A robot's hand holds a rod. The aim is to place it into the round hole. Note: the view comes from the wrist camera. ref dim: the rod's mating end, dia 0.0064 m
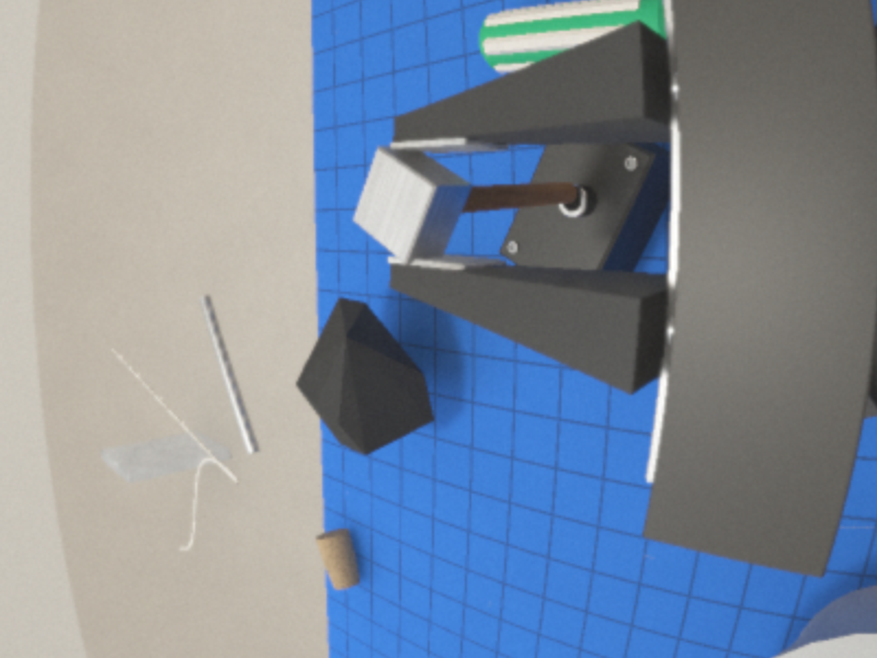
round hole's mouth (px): (571, 200)
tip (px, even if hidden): (568, 192)
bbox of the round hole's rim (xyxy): [562, 189, 581, 211]
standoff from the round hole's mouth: 2.8 mm
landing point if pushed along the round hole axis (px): (572, 192)
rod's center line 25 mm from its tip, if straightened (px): (525, 191)

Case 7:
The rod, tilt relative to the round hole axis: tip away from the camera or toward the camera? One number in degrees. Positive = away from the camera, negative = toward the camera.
-1

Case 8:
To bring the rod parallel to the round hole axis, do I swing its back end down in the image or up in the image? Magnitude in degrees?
up, 2 deg
